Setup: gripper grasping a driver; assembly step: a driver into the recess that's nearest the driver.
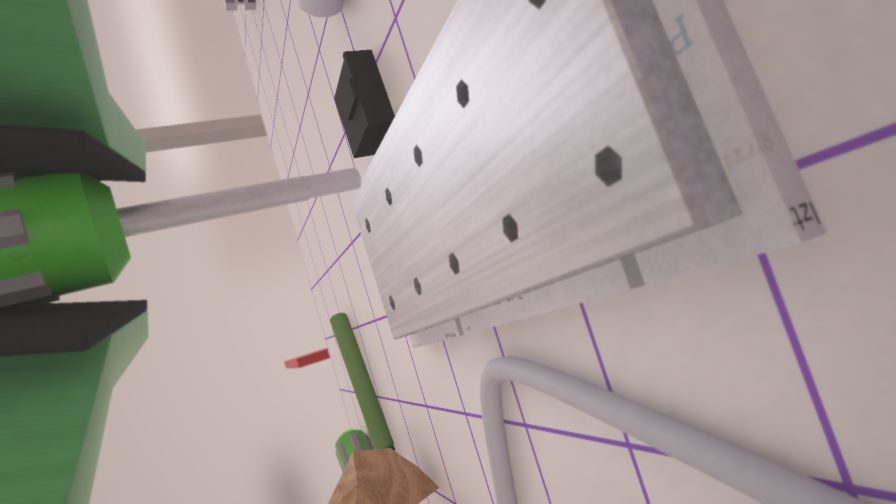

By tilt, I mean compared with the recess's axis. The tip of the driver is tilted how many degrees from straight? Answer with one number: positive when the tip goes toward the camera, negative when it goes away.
-7°
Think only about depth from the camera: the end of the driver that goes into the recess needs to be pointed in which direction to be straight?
Toward the camera
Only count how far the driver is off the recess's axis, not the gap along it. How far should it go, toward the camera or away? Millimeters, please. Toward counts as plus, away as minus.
-3 mm
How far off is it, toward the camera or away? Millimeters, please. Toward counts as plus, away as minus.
+3 mm
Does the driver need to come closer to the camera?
No.
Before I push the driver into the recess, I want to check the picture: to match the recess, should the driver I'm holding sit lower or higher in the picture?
higher
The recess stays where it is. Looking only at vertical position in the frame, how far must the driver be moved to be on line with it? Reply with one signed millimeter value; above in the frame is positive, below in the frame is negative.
+2 mm
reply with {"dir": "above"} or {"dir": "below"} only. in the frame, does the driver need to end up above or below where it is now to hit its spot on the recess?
{"dir": "above"}
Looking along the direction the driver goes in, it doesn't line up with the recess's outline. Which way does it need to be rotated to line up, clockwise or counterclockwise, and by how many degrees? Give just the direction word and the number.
counterclockwise 14
